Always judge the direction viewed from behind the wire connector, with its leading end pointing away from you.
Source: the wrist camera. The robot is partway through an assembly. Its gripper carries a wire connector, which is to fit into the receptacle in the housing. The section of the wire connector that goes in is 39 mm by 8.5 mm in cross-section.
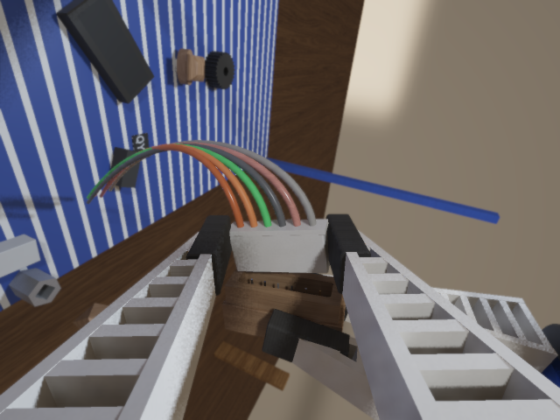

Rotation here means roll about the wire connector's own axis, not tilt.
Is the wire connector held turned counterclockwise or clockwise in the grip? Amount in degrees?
16 deg clockwise
